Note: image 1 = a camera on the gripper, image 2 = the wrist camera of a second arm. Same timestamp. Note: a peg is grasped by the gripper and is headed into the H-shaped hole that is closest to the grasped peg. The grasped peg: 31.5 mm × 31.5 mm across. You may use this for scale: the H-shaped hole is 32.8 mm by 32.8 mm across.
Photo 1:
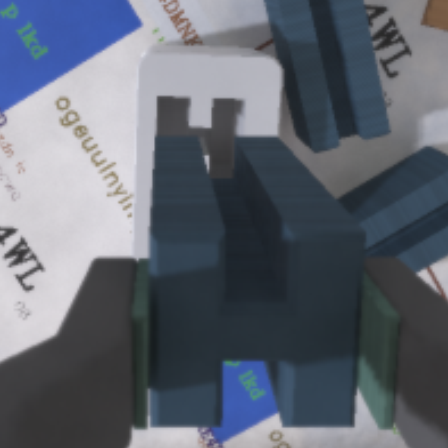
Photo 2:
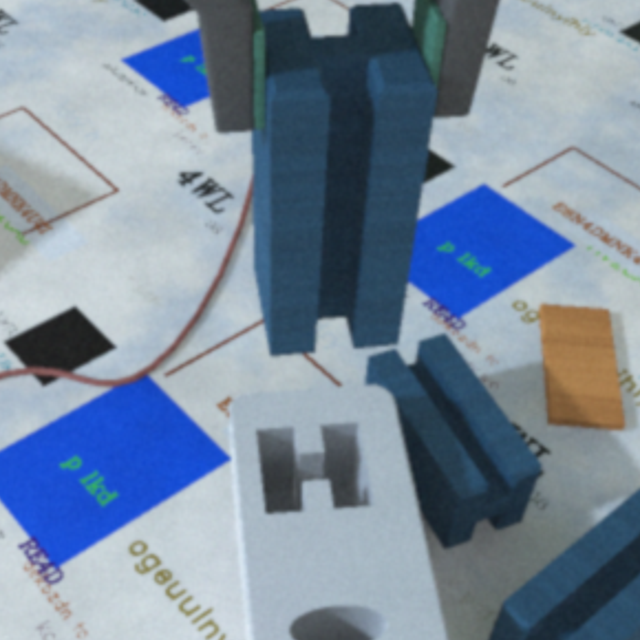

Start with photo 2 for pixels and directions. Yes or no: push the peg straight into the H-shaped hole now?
No. Twist the peg 2° clockwise, as seen from its tail end. Then push it straight in.
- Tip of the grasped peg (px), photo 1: (214, 193)
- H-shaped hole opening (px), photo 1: (199, 141)
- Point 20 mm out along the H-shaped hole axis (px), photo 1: (203, 154)
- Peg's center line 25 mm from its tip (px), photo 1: (225, 228)
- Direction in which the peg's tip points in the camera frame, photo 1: [0.00, -0.16, 0.99]
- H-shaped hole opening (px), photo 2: (313, 466)
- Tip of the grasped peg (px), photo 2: (323, 309)
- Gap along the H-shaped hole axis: 0.064 m
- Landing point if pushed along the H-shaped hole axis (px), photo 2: (314, 466)
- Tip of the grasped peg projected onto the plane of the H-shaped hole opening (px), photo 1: (199, 141)
